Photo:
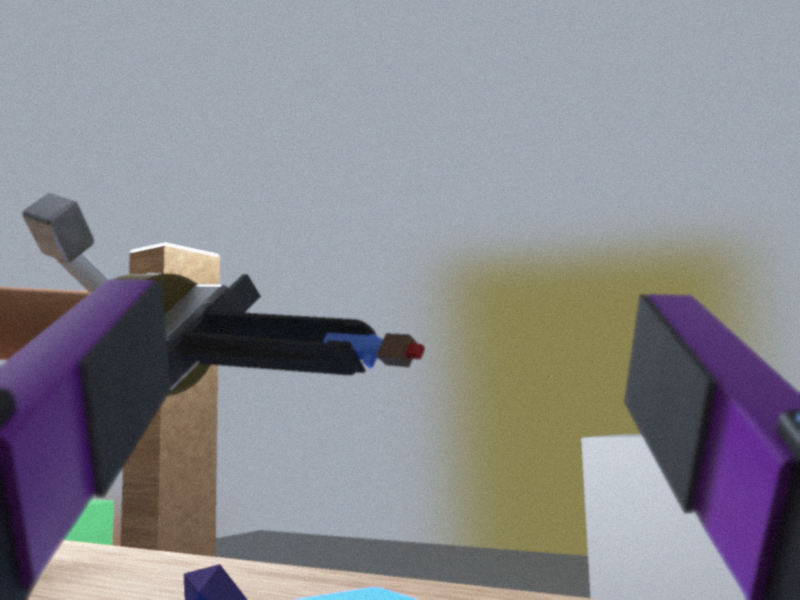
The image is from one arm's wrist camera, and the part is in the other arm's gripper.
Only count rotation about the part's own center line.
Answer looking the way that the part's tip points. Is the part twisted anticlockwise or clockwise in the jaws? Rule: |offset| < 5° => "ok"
clockwise
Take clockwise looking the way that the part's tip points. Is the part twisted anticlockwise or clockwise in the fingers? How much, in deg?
clockwise, 18°
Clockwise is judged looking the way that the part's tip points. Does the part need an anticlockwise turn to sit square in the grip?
yes
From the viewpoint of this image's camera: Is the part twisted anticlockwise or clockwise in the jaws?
anticlockwise
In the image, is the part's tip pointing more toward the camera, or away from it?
toward
